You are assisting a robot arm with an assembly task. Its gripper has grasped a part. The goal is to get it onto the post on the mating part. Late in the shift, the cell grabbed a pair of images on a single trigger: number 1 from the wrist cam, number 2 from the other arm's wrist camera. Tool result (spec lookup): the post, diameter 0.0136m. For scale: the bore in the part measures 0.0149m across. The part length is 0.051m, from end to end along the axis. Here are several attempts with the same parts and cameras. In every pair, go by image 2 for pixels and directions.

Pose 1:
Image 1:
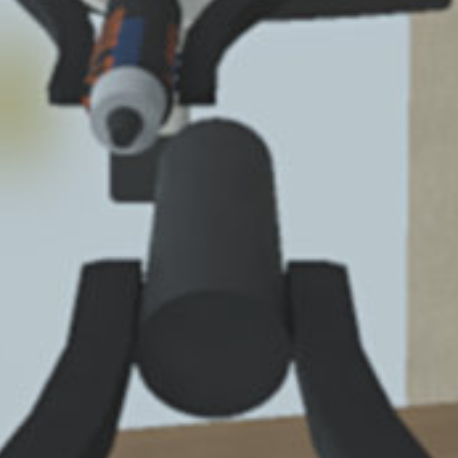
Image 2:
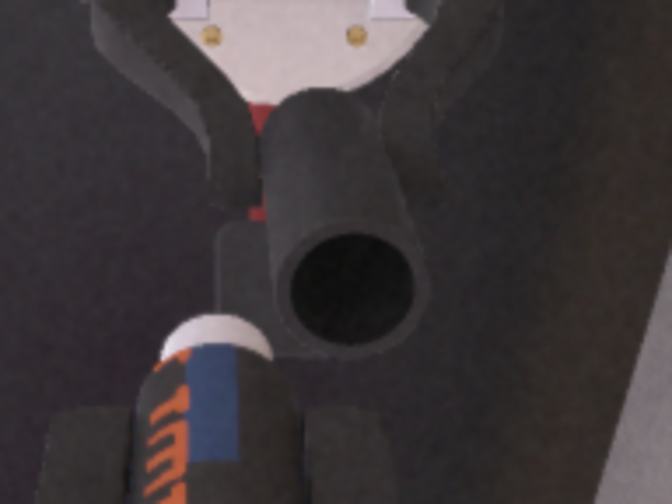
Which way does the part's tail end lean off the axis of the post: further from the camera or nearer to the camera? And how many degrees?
4° further
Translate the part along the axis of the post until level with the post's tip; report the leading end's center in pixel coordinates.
[358, 325]

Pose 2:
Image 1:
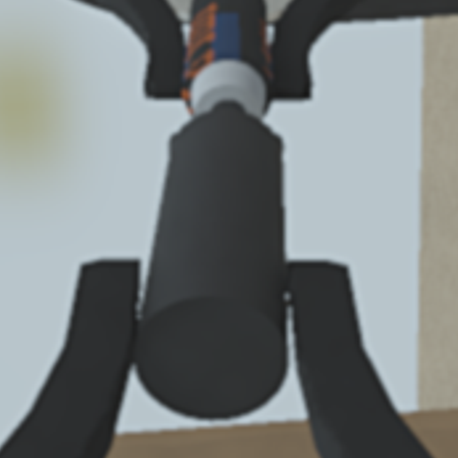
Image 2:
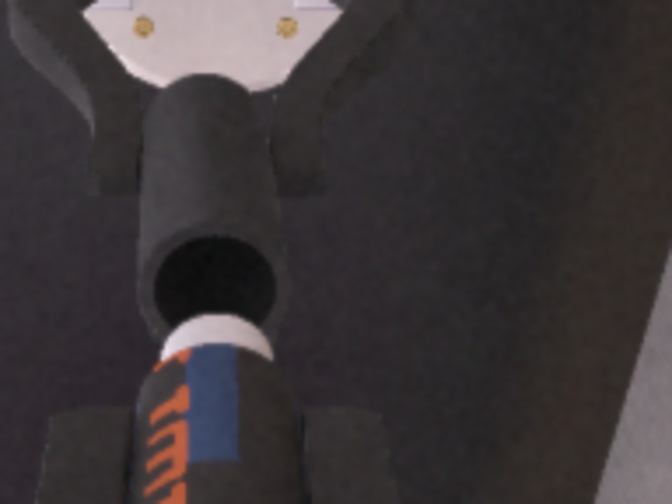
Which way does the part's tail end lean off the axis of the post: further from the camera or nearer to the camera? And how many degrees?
1° further
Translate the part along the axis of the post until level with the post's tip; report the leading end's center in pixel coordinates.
[214, 332]

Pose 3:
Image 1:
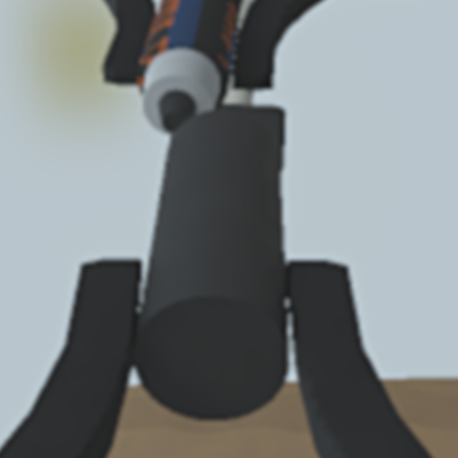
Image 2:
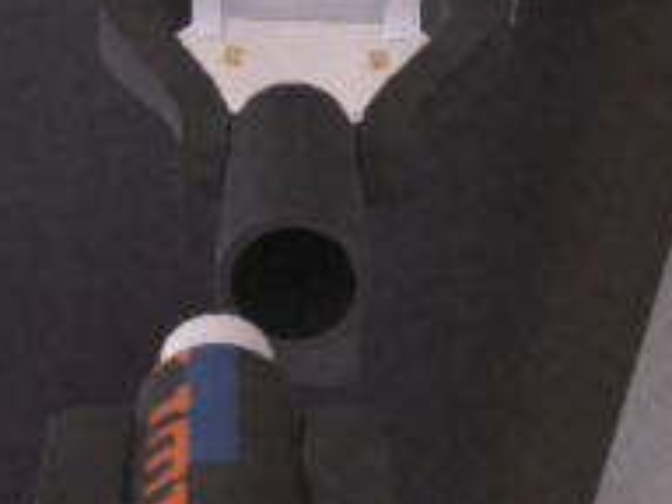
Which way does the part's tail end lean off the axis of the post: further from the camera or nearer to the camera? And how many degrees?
4° further
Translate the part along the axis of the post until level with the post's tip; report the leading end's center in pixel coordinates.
[296, 315]
